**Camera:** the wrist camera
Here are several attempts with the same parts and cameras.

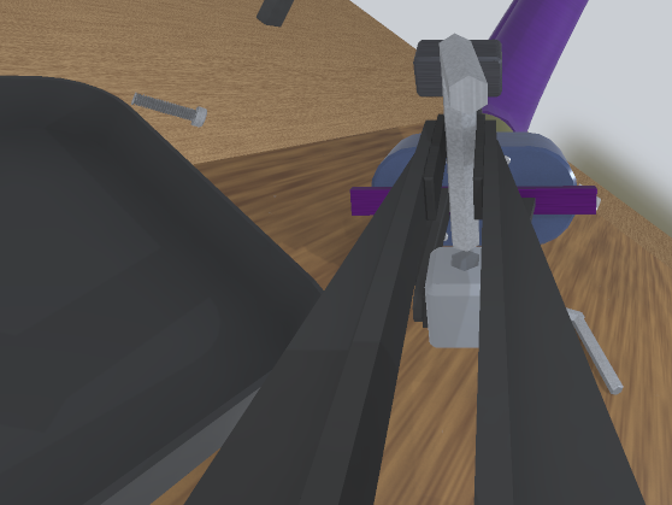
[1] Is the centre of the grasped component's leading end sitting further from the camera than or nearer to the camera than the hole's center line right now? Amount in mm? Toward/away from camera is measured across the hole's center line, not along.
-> 1.9 mm further
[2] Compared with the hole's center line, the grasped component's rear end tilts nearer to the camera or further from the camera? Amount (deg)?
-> 4° nearer
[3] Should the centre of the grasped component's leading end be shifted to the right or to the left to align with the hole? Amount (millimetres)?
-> 0.3 mm left
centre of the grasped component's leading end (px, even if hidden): (465, 242)
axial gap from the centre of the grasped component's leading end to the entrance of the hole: 5.4 mm

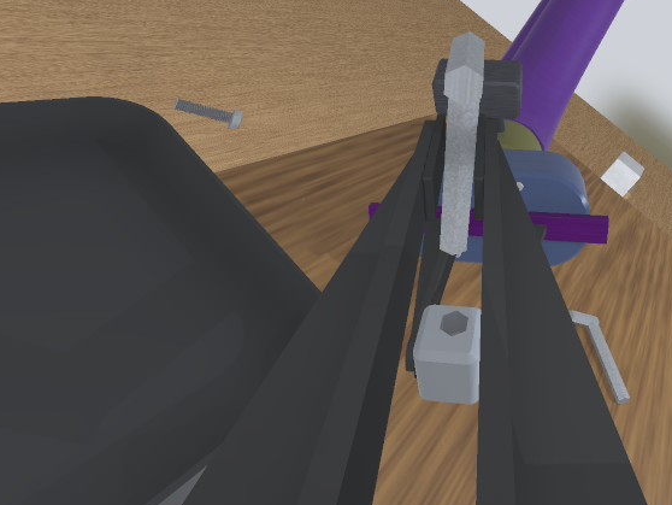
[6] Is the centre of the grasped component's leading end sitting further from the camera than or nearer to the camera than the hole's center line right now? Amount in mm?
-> 5.7 mm further
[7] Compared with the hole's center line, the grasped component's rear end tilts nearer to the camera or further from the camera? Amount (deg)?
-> 4° further
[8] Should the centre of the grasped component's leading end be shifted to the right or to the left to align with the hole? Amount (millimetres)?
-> 1.7 mm left
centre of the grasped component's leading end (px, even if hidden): (453, 246)
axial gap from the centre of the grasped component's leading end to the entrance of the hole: 29.0 mm
